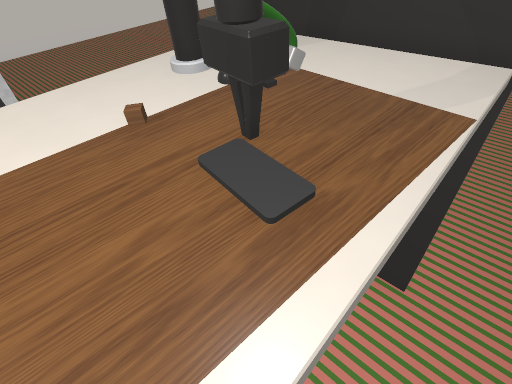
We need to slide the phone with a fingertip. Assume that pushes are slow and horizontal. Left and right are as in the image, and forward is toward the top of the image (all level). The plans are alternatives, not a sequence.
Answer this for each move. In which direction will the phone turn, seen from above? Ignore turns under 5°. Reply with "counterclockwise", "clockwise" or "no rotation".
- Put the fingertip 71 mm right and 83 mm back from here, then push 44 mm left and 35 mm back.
clockwise
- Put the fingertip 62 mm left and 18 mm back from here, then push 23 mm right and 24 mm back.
no rotation
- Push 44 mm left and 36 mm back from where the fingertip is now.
counterclockwise
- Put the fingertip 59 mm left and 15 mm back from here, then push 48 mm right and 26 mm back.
clockwise
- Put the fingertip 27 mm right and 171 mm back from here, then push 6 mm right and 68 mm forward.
counterclockwise
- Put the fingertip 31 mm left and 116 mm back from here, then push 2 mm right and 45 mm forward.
clockwise
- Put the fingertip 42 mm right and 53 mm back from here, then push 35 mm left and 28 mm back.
no rotation
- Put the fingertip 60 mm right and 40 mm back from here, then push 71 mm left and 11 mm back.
counterclockwise
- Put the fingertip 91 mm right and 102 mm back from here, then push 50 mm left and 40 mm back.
clockwise
